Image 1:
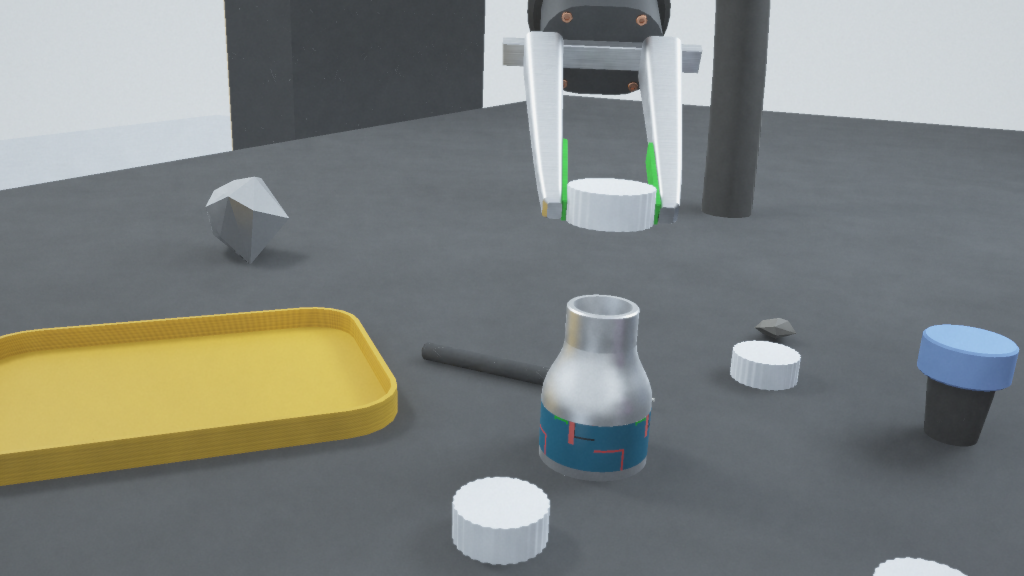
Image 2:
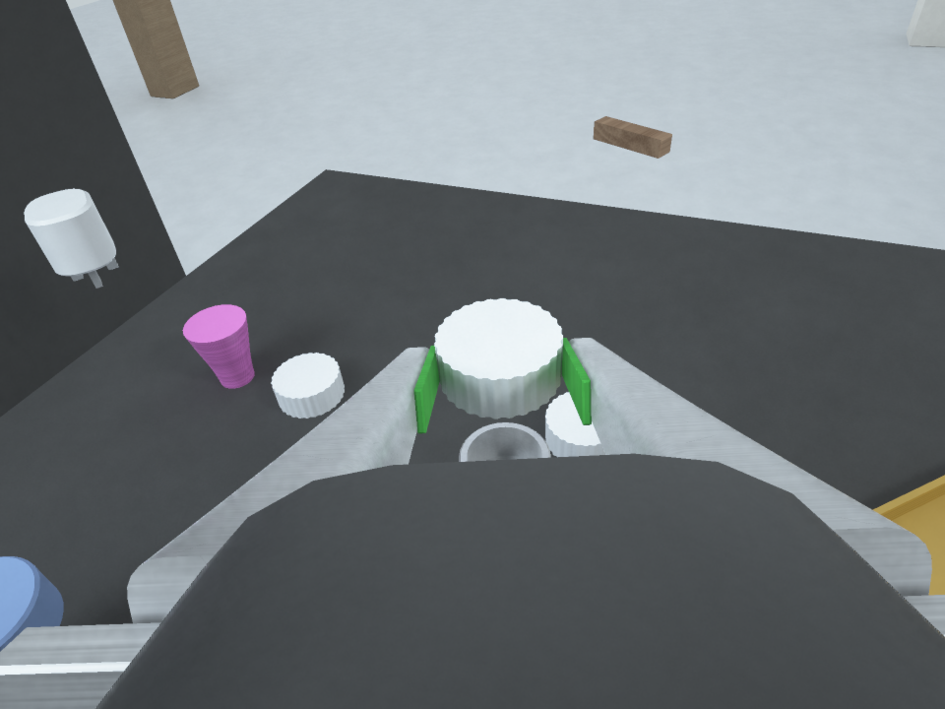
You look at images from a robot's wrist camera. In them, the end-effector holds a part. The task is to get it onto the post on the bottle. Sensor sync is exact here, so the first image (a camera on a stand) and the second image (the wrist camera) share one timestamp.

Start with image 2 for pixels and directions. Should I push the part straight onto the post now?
Yes. It's lined up and straight, so slide it straight on.

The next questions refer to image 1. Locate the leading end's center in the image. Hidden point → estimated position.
x=609, y=221

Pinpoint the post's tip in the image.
x=603, y=305

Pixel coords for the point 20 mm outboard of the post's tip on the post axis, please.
x=606, y=255

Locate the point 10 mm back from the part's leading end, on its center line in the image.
x=611, y=195

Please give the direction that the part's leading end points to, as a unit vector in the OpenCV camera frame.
[-0.04, 0.95, 0.30]

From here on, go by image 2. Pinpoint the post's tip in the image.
x=504, y=455

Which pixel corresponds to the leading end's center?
x=500, y=374

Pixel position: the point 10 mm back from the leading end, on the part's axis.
x=498, y=346

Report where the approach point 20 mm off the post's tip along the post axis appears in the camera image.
x=502, y=409

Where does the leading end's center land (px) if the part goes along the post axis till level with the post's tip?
x=504, y=455

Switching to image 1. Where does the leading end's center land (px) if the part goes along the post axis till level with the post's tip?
x=603, y=305
